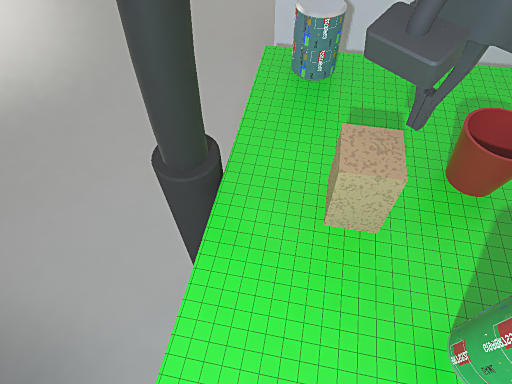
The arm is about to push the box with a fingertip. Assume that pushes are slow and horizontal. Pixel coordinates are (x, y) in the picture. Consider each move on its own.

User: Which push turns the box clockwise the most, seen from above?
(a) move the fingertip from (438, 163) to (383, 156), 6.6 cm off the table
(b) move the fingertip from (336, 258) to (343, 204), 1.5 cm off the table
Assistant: (b)

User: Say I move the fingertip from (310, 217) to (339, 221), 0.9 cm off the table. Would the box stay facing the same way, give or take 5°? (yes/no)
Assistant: no

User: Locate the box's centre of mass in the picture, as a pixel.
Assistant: (360, 181)
